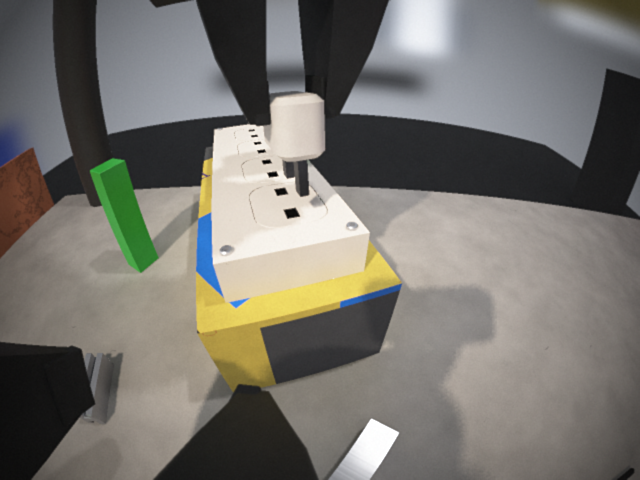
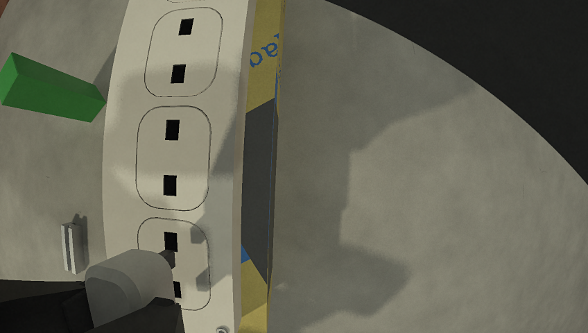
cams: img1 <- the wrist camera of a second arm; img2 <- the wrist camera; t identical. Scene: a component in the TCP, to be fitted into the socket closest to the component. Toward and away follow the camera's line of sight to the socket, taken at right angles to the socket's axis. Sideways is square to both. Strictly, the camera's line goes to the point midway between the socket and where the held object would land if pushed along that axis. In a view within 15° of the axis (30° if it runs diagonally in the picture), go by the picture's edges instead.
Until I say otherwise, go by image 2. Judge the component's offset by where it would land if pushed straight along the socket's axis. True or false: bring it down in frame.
False
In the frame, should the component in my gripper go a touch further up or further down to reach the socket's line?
up
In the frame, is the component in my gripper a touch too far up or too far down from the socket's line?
down
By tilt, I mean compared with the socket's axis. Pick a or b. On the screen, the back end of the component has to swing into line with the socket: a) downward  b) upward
a
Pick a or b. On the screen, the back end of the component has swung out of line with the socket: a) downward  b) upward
b
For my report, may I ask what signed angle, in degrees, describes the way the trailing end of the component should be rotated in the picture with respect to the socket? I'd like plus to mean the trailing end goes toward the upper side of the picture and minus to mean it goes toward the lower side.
-3.3°
